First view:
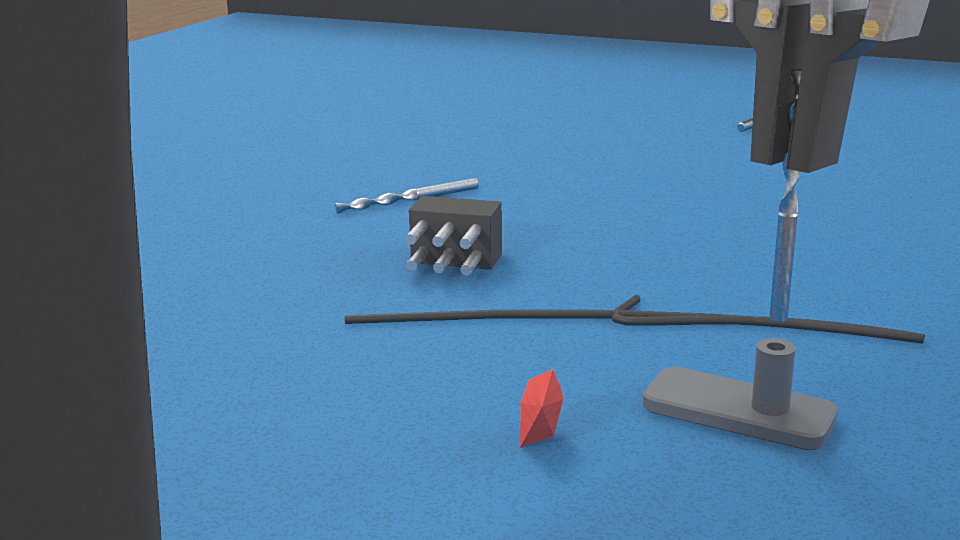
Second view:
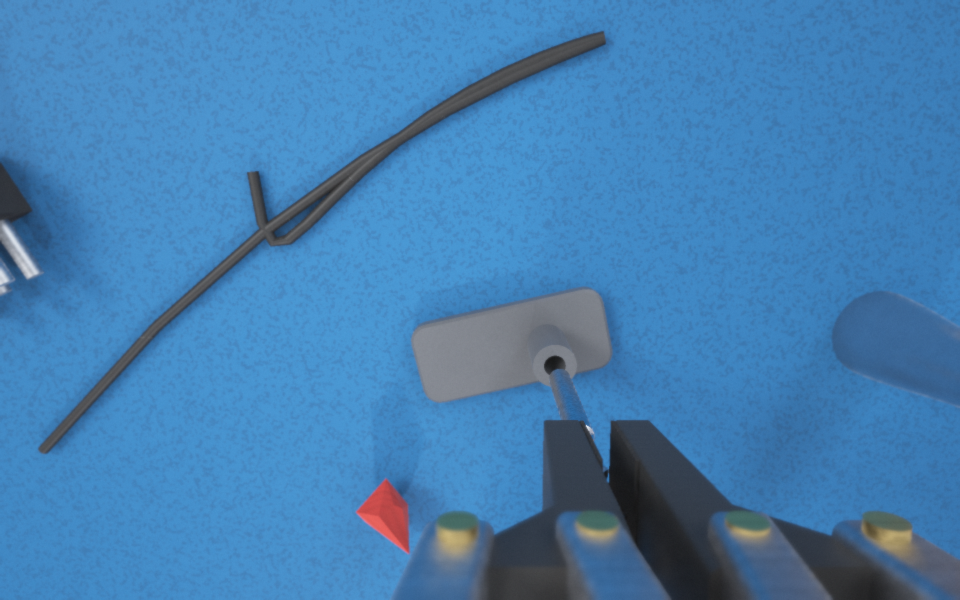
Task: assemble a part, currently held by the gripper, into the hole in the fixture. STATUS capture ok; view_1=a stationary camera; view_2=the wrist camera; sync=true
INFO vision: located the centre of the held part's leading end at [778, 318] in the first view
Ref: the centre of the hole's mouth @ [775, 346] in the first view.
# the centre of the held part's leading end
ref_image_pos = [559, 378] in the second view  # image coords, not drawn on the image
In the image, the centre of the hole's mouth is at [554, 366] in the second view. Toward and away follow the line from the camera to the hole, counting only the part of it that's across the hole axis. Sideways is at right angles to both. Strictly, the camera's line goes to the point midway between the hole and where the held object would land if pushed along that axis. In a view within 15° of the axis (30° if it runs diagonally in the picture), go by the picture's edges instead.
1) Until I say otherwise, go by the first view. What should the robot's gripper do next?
It's lined up and straight, so slide it straight in.
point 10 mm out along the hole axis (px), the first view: [778, 317]
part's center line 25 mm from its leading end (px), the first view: [785, 244]
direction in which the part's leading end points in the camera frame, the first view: [0.02, 0.92, 0.38]
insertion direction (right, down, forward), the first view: [0.02, 0.92, 0.38]
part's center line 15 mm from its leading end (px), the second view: [567, 400]
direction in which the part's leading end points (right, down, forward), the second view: [0.00, -0.22, 0.98]
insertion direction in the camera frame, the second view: [0.00, -0.22, 0.98]
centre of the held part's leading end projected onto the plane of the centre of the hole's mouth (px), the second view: [554, 366]
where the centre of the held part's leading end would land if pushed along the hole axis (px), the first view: [775, 346]
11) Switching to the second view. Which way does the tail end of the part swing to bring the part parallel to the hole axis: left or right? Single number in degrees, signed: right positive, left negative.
0
